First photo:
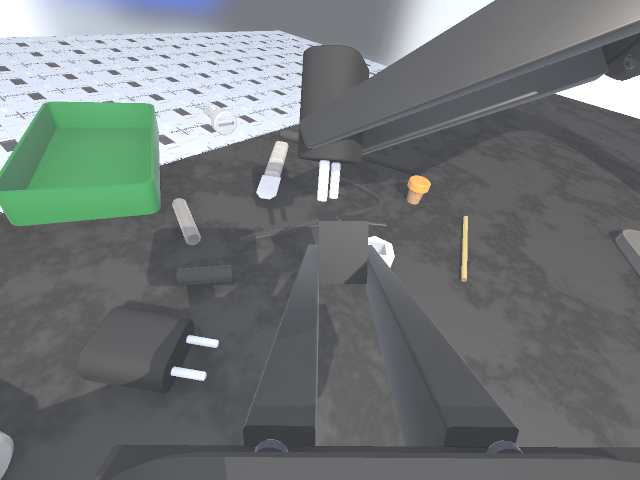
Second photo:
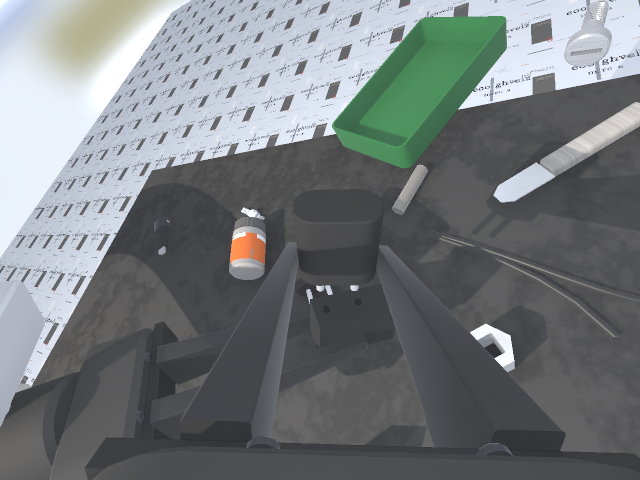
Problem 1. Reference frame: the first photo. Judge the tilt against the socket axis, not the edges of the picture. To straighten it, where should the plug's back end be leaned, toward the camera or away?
It should be leaned away from the camera.
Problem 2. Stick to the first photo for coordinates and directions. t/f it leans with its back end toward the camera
true
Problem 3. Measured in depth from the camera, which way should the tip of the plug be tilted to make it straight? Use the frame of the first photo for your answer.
Toward the camera
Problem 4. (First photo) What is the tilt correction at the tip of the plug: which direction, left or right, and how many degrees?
Right, 4°
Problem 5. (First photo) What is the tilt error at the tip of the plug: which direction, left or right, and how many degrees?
Left, 4°
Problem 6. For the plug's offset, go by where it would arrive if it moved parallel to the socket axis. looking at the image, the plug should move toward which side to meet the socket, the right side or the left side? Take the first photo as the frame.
the right side
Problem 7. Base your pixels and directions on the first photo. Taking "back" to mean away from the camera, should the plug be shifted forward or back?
back
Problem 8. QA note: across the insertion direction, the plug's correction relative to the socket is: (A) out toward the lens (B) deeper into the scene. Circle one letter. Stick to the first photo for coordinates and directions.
B
